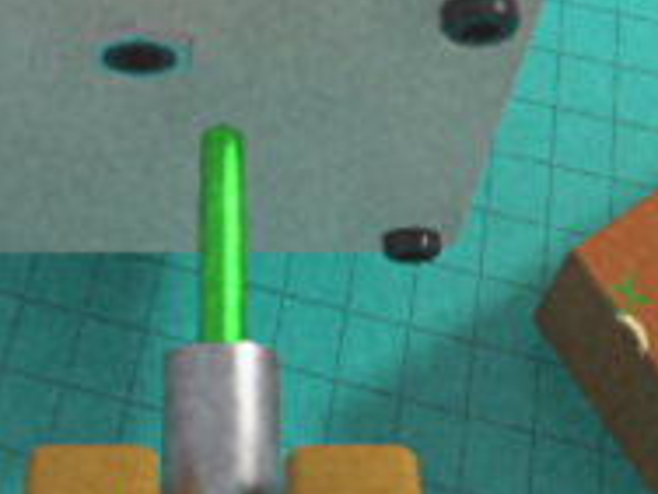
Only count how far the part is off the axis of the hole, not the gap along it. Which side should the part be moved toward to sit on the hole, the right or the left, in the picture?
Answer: left
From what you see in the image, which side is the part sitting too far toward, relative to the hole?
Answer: The right
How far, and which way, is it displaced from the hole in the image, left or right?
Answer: 7.6 mm right
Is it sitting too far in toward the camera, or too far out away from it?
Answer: Too far out away from it
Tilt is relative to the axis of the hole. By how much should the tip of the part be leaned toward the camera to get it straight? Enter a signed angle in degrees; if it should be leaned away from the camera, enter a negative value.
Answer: -3°
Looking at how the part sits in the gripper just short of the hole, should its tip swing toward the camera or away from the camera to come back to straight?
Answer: Its tip should swing 3° away from the camera.
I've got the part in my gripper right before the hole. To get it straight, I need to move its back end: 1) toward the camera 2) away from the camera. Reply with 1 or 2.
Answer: 1
